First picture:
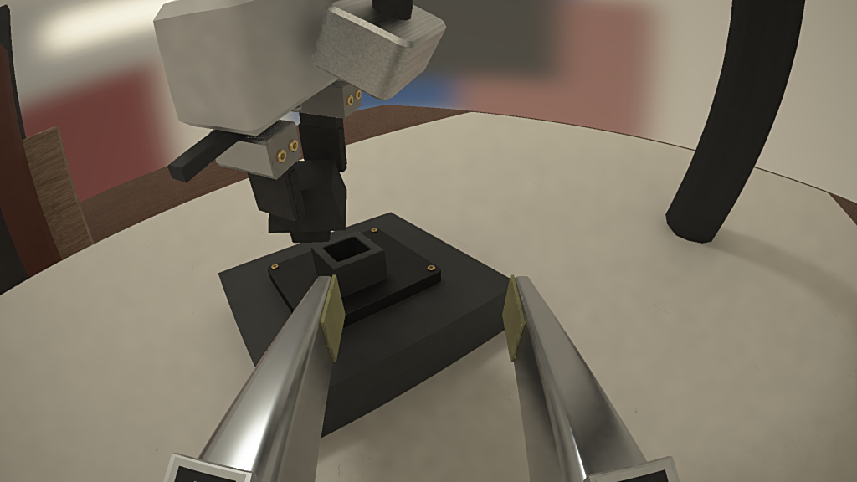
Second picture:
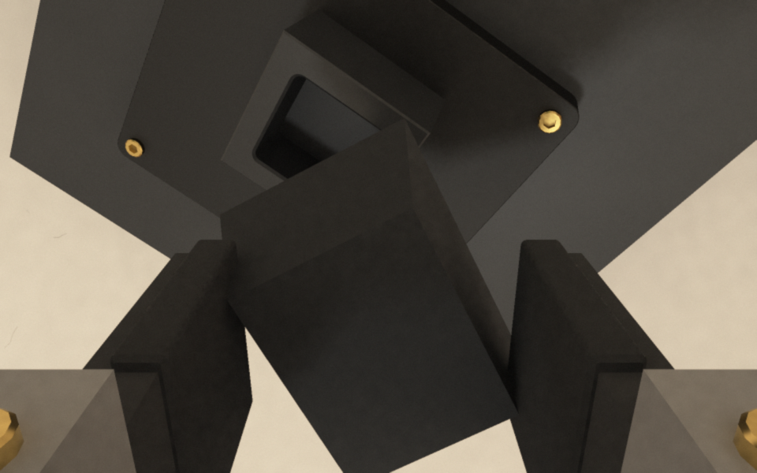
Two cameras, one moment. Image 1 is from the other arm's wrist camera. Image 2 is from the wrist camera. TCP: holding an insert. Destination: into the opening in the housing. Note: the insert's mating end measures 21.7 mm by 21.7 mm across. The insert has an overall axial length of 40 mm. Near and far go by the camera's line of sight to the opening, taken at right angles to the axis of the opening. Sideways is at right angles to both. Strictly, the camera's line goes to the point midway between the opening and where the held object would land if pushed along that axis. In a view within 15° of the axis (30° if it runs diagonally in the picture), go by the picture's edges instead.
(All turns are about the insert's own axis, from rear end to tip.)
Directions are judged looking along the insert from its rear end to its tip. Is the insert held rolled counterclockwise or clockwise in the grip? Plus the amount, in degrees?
Counterclockwise, 27 degrees
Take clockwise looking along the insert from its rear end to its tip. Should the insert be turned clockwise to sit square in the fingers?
Yes
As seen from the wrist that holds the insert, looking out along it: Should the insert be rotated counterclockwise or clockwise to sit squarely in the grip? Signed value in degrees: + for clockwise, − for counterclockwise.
27
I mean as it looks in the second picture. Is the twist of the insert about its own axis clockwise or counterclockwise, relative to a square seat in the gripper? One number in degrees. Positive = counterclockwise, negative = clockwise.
27
